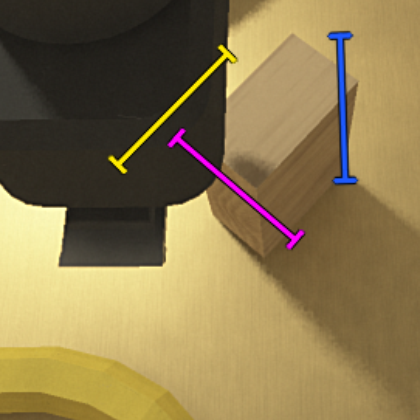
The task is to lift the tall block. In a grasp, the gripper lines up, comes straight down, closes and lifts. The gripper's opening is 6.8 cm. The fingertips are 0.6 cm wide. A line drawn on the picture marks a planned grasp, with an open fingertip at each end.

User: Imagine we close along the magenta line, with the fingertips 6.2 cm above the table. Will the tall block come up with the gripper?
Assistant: Yes.
